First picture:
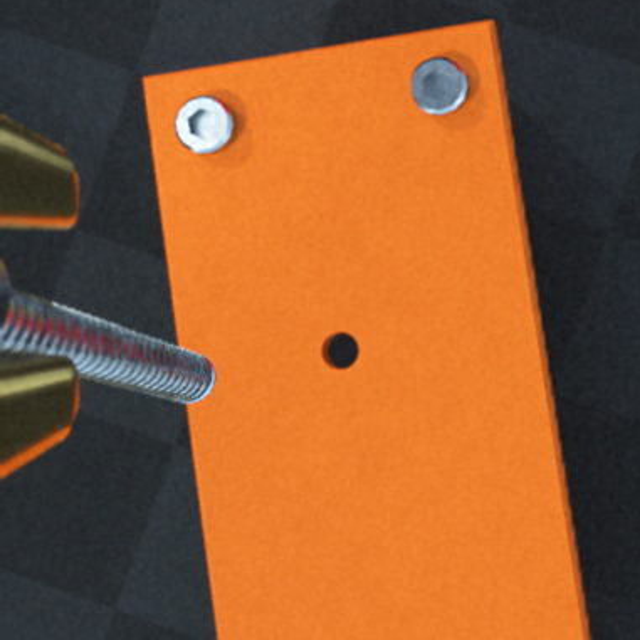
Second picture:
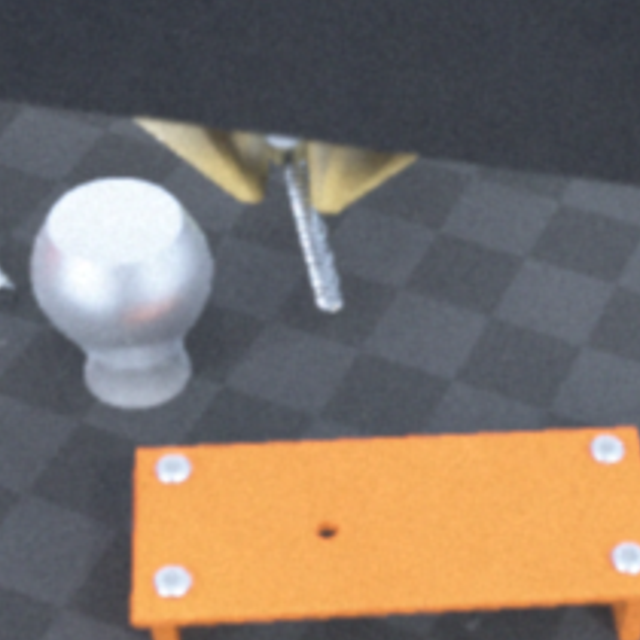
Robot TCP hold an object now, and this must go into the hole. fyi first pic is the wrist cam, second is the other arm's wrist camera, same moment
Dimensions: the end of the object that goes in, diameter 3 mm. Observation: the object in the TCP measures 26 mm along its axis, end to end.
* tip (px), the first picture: (192, 378)
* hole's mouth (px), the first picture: (340, 350)
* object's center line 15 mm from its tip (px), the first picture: (56, 338)
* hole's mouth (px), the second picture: (326, 530)
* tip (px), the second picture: (330, 303)
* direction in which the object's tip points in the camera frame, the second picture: [0.12, 0.60, 0.79]
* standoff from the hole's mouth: 40 mm
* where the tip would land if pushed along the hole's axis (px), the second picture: (336, 512)
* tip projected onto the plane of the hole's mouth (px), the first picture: (379, 361)
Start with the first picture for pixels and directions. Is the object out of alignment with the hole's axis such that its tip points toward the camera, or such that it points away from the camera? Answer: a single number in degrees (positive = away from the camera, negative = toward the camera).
0
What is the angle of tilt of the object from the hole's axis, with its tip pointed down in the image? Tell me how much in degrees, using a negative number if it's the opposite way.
9
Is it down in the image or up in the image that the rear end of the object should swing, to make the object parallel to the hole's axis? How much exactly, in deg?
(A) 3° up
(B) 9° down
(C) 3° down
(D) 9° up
B
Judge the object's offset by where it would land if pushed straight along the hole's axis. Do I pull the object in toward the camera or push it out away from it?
Push it out away from the camera, 3 mm.
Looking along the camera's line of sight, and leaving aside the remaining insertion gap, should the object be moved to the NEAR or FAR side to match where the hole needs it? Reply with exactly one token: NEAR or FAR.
FAR
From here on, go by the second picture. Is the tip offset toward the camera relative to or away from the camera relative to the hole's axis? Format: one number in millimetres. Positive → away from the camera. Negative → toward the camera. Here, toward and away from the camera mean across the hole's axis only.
3
